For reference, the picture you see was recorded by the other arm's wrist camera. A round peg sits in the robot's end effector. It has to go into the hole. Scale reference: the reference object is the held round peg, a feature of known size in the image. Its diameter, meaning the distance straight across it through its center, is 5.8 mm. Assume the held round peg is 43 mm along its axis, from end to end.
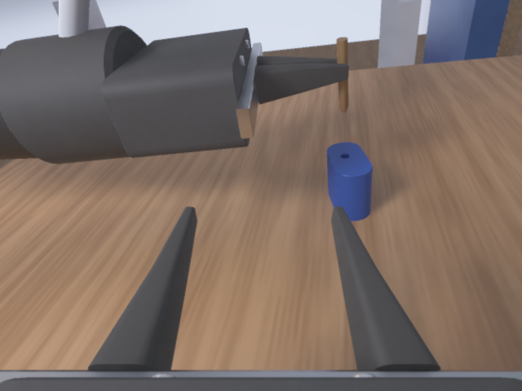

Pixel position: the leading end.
(343, 111)

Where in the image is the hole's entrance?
(345, 155)

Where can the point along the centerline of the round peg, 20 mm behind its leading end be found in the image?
(343, 80)

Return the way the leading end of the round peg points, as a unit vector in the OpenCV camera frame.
[0.18, 0.72, 0.67]

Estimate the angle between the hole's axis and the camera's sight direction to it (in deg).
60

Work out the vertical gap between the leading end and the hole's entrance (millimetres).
31.3

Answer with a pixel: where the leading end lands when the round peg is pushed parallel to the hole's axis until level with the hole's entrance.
(344, 155)

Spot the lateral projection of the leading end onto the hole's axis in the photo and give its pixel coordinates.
(344, 111)

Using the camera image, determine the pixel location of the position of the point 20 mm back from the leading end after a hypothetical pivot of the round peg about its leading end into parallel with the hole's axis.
(343, 78)

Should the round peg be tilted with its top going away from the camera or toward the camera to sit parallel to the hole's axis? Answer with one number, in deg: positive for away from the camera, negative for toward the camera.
+7
